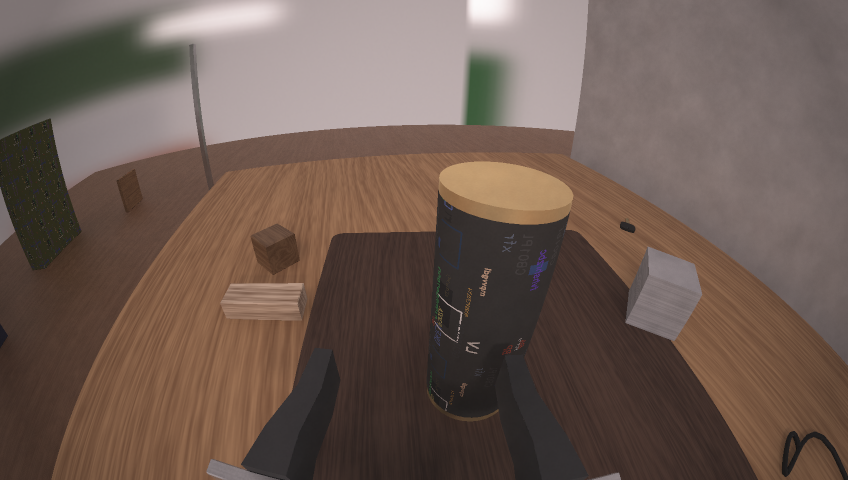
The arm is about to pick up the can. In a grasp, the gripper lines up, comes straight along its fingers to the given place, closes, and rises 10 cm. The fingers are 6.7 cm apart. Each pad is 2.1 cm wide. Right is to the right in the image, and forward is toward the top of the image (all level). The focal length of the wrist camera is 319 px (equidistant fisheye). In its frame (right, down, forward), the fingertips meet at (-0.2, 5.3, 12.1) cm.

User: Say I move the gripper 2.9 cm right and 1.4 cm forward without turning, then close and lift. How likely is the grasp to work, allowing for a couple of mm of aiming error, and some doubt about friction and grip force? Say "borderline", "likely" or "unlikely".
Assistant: unlikely

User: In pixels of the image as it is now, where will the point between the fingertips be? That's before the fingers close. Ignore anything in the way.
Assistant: (483, 346)
